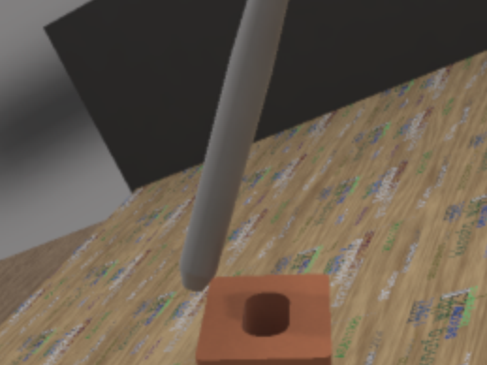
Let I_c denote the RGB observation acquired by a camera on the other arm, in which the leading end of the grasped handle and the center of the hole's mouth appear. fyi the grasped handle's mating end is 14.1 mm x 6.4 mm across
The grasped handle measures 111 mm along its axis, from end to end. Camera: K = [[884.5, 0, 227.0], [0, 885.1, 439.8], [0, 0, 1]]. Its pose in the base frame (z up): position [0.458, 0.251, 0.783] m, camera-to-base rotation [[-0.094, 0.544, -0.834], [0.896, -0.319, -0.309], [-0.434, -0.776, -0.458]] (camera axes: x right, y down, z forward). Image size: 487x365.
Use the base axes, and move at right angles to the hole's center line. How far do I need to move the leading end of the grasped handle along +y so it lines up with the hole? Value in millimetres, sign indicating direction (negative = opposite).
11.4
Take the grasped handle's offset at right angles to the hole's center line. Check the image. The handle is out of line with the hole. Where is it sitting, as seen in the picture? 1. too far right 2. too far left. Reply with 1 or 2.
2
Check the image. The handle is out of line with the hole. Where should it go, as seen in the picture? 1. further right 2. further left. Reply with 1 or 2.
1
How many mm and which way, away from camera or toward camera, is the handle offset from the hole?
6.7 mm away from the camera.
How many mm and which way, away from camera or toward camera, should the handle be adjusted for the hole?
6.7 mm toward the camera.
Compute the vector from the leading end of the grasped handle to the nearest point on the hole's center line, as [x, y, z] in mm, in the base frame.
[5.2, 11.4, -5.0]
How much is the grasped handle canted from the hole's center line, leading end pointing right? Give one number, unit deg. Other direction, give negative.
-19.0
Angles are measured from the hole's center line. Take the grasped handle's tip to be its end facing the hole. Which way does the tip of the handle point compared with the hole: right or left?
Left
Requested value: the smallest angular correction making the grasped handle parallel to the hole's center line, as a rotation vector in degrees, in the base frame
[18, 4, -3]
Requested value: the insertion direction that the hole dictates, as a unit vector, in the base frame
[-0.06, -0.38, -0.92]
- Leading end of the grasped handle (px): (194, 281)
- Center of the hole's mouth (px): (266, 313)
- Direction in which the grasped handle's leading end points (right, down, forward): [-0.26, 0.81, 0.52]
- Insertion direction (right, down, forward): [0.07, 0.80, 0.59]
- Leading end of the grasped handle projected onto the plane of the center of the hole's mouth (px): (196, 300)
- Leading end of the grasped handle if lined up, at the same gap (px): (265, 294)
